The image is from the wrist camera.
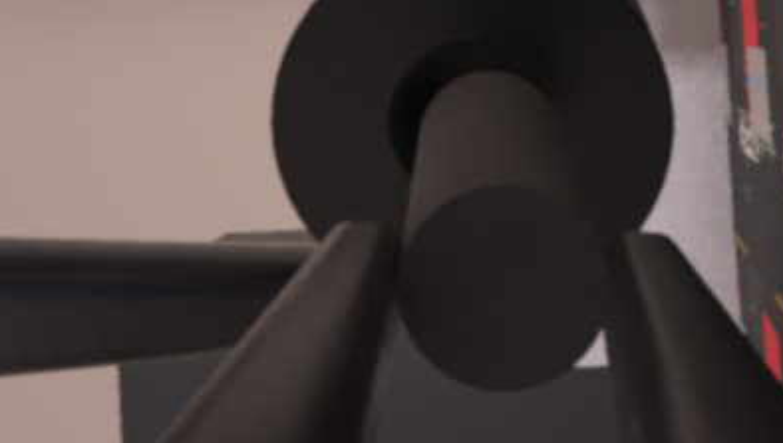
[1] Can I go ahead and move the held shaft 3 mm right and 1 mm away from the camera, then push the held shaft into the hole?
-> Not yet. That move goes the wrong way. Tilt the held shaft's rear end 8° away from the camera, pivoting on its tip. Move the held shaft 3 mm left and 1 mm away from the camera. Then slide it straight in.
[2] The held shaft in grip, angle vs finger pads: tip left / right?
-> Left
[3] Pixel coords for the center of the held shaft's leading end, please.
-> (490, 140)
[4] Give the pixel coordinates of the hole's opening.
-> (475, 124)
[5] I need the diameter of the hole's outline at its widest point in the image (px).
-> 151 px
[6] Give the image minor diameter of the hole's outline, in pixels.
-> 142 px
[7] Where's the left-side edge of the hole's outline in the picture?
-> (399, 118)
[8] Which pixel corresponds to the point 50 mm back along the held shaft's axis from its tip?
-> (499, 233)
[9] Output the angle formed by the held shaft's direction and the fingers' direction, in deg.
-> 8°
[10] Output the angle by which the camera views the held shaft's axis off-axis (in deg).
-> 13°
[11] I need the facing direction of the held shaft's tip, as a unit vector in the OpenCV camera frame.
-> [-0.01, -0.10, 0.99]
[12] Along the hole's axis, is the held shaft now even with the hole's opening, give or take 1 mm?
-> No
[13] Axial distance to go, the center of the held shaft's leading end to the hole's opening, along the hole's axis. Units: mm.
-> 10 mm
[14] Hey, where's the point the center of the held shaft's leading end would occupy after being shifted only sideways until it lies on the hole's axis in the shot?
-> (473, 146)
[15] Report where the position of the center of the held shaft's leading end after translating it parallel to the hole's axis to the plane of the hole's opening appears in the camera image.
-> (491, 118)
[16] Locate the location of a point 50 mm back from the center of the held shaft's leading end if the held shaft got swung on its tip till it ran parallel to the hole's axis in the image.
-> (482, 283)
